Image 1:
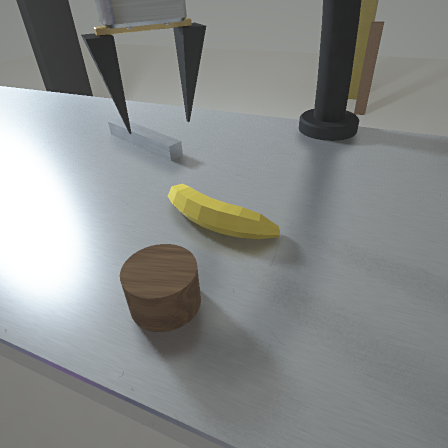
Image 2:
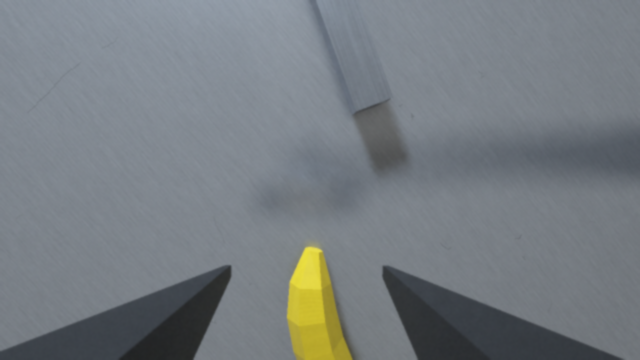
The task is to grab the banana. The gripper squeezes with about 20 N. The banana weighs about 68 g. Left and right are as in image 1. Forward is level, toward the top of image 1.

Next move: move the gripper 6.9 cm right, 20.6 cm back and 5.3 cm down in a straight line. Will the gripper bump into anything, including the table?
Yes.
